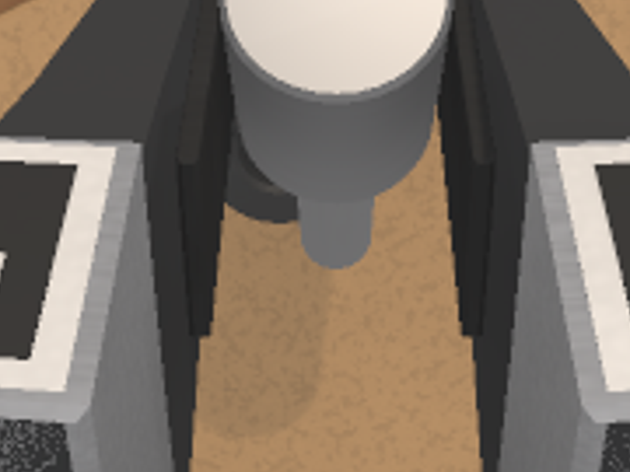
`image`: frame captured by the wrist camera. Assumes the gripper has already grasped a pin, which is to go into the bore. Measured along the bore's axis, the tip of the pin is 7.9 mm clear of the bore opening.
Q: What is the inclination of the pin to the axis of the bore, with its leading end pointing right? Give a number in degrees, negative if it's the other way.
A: 1

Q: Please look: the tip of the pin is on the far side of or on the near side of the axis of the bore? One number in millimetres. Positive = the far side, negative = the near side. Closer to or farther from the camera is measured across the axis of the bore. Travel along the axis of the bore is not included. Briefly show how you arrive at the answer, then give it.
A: Leading end at [336, 235], bore at [278, 148]
Gap along the axis ≈ 7.9 mm
Pushed straight in, it lands at [334, 215]
Its miss has a component of 67.6 px to the far side
Scale that way ≈ 8.42 px/mm
Offset = 67.6 / 8.42 = 8.0 mm
So: 8.0

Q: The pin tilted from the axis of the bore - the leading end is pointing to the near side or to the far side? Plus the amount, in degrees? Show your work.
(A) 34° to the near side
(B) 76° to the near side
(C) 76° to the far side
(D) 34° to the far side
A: Leading end at [336, 235]
50 mm back along its center line: [336, 54]
If it were straight, that would be at [352, 432]
The difference has a component of 345.9 px to the near side
At about 12.45 px/mm, that's 345.9 / 12.45 = 27.8 mm
Its tail end leans asin(27.8 / 50) = 34° that way, so its leading end points to the far side
So: D

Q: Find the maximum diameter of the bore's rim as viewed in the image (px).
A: 84 px

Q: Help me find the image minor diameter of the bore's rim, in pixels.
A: 79 px

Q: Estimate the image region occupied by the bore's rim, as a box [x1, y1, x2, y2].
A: [236, 108, 320, 187]

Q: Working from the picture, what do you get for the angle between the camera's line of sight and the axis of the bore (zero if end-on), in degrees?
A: 14°

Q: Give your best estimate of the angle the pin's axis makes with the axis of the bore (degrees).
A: 34°
